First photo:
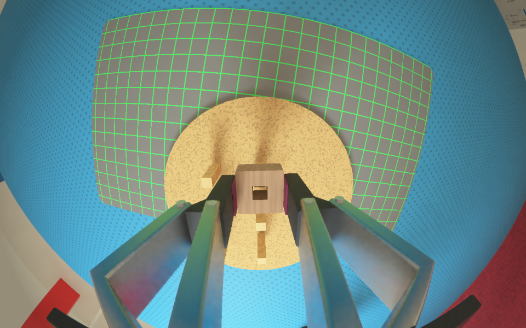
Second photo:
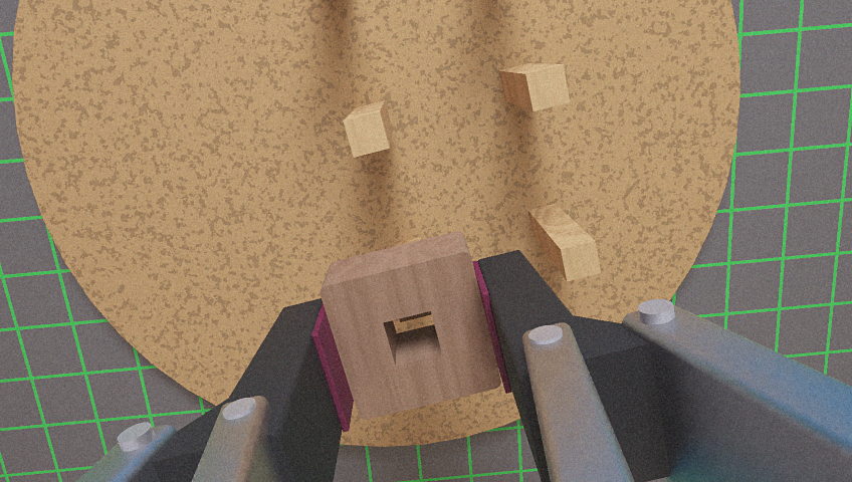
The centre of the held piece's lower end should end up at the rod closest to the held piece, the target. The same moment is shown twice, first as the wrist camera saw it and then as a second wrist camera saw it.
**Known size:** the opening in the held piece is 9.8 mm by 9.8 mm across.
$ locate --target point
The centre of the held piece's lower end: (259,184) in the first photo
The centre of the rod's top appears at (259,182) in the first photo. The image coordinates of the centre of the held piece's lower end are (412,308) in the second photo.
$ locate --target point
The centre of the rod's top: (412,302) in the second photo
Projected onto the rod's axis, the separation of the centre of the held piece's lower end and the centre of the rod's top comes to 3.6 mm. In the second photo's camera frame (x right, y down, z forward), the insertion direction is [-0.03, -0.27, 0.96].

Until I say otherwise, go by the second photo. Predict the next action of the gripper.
It's lined up and straight, so guide it straight on.

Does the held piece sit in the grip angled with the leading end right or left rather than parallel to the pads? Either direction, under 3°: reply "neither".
neither

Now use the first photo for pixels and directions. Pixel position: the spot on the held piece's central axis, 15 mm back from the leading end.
(260,192)

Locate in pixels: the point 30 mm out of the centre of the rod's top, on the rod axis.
(259,200)

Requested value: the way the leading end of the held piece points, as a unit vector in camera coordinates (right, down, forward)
[-0.03, -0.28, 0.96]

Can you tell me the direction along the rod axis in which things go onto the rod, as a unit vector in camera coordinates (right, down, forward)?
[-0.03, -0.28, 0.96]

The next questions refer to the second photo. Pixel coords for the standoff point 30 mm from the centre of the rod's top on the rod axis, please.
(414,362)

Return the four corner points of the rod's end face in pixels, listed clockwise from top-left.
(391,291), (425,282), (433,314), (400,322)

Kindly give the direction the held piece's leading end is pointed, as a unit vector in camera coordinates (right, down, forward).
[-0.03, -0.28, 0.96]

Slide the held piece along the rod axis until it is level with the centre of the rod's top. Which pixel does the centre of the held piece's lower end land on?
(412,303)

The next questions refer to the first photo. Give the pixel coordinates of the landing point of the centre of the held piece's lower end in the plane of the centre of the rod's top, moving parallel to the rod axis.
(259,182)
